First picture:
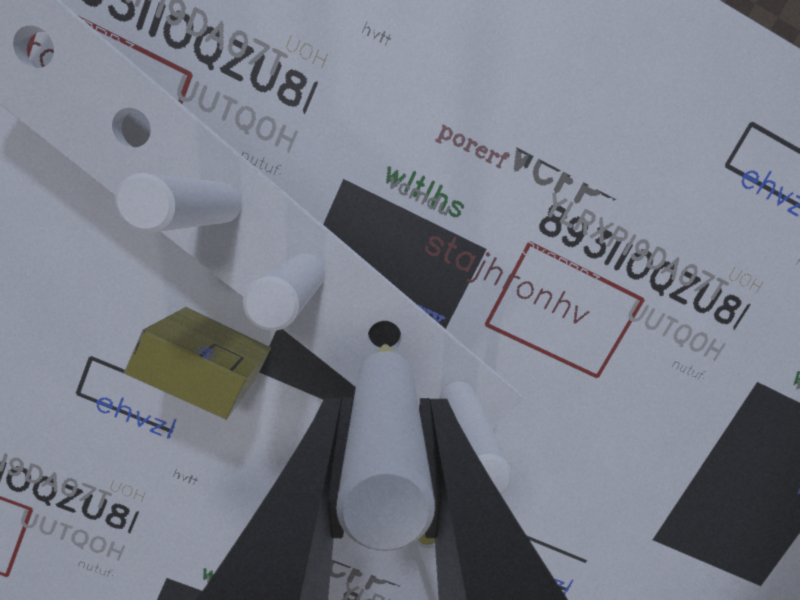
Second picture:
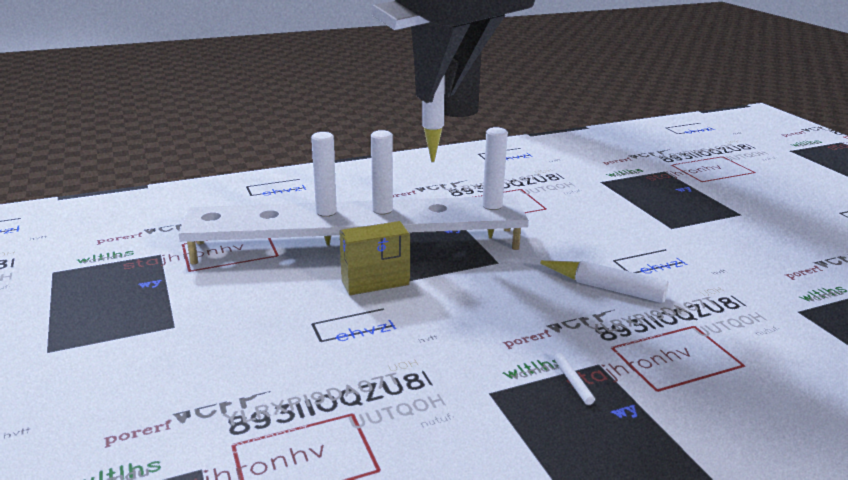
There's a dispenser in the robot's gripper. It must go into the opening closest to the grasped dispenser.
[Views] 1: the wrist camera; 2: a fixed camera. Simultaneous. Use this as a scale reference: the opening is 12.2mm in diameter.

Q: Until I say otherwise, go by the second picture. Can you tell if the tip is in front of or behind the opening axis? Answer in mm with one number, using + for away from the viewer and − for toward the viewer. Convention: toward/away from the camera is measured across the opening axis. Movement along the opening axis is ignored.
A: 4

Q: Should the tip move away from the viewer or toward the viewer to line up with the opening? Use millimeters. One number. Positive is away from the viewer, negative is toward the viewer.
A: -4
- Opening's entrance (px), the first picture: (384, 336)
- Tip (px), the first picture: (385, 348)
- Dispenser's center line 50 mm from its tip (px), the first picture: (385, 426)
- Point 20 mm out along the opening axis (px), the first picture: (384, 354)
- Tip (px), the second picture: (432, 162)
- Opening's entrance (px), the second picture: (437, 208)
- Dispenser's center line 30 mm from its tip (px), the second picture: (433, 116)
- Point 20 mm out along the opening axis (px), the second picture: (438, 179)
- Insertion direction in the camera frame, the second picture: [-0.01, 0.89, 0.46]
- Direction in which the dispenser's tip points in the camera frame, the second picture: [0.00, 0.89, 0.45]
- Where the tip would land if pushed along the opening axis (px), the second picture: (431, 205)
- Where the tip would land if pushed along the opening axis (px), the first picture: (385, 321)

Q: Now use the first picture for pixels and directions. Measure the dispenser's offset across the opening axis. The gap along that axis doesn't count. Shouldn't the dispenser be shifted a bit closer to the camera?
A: No
